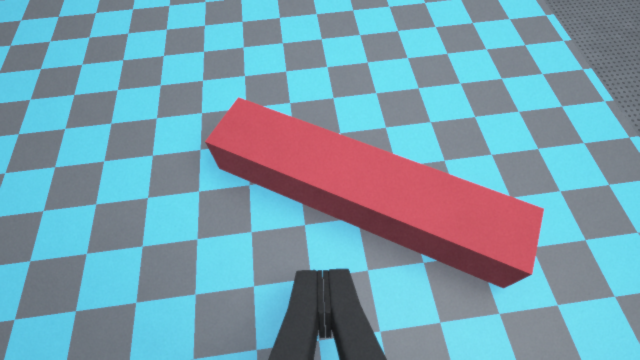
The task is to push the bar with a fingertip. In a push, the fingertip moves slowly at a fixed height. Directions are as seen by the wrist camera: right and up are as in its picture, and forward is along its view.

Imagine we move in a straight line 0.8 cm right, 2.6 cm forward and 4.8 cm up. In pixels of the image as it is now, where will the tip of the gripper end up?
(340, 162)

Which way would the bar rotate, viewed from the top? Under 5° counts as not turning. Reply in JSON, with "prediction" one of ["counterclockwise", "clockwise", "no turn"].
{"prediction": "clockwise"}
